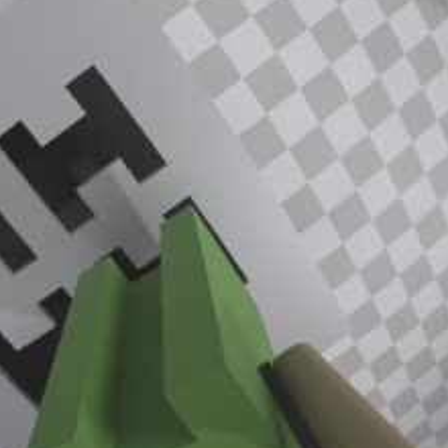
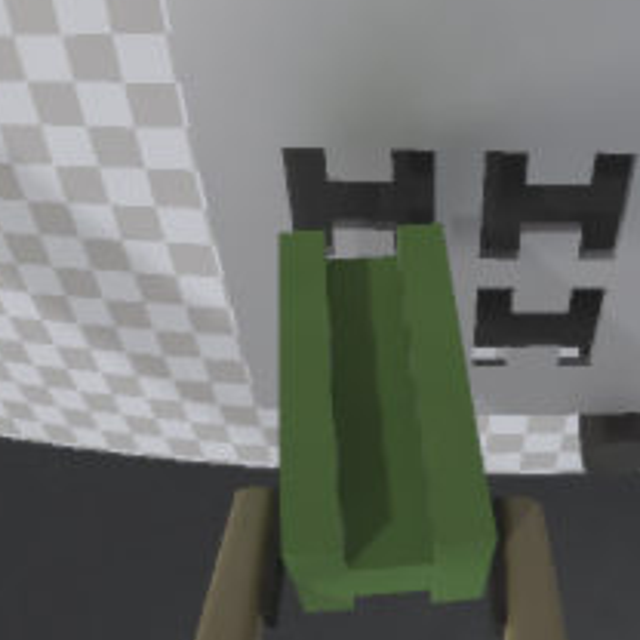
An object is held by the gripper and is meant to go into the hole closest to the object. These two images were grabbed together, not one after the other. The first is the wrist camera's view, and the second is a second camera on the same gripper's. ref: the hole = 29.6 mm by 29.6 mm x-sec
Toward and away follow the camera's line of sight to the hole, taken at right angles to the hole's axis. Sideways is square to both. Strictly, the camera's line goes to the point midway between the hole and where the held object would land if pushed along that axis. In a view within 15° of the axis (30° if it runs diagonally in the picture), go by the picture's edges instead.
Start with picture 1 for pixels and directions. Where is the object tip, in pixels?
(170, 290)
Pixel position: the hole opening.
(173, 274)
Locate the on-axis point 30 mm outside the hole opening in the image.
(199, 331)
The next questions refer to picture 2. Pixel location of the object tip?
(363, 279)
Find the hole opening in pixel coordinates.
(361, 206)
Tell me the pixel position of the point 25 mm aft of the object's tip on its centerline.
(372, 391)
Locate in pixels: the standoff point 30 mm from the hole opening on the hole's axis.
(348, 322)
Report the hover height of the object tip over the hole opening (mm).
15.7
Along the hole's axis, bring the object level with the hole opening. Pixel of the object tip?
(369, 222)
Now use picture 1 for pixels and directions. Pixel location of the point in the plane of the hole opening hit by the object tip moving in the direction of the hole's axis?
(159, 264)
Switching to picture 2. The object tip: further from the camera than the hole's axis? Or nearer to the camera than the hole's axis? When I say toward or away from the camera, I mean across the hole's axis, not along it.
further
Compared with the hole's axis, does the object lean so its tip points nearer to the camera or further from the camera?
nearer
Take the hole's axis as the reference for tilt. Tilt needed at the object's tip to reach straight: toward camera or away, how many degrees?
Away, 3°
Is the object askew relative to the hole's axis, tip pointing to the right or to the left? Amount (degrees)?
8 deg left
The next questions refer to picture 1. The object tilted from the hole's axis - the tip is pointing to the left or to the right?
right
